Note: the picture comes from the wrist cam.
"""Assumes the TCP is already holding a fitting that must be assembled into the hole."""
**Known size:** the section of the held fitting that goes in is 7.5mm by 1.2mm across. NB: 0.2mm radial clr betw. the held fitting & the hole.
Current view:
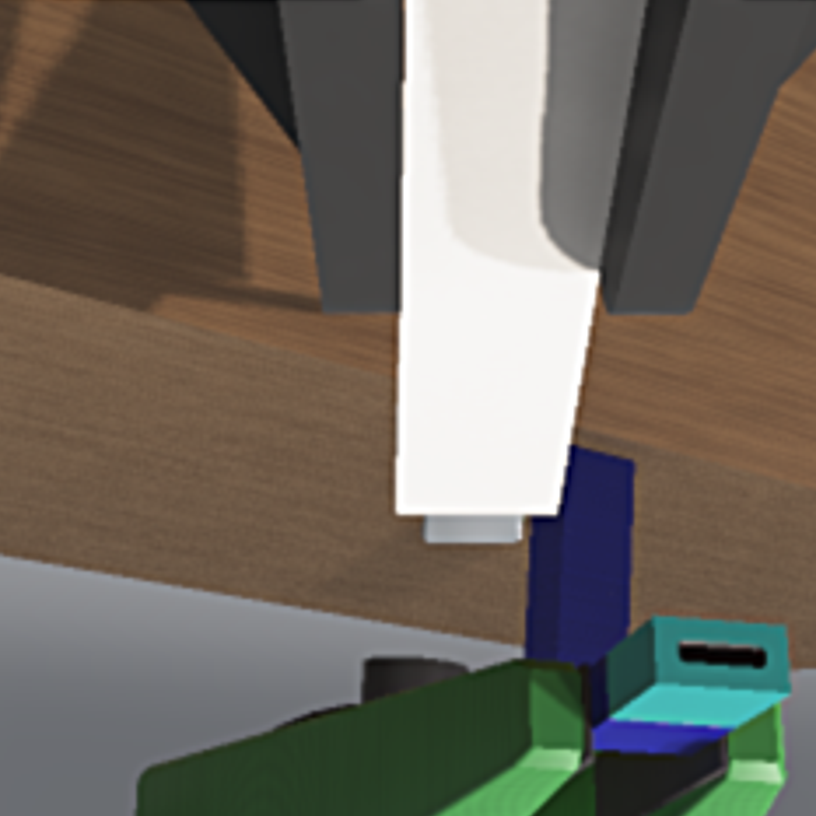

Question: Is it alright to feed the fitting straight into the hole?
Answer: No. Tilt the fitting's back end 14° right, pivoting on its tip. Shift the fitting 26.9 mm right and 3.3 mm down in the image. Then slide it straight in.
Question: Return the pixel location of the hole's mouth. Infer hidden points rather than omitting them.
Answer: [722, 654]
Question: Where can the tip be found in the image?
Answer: [471, 535]
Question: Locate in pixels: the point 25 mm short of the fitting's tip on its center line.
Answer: [483, 403]
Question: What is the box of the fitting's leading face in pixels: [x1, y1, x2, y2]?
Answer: [422, 527, 519, 543]
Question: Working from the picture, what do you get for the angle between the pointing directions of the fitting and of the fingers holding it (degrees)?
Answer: 0
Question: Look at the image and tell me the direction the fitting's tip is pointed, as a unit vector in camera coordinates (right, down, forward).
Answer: [0.00, 0.43, 0.90]
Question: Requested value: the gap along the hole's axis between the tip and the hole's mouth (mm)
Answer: 15.9
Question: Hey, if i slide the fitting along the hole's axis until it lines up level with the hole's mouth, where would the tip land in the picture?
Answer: [420, 596]
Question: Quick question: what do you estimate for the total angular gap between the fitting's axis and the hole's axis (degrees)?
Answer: 14
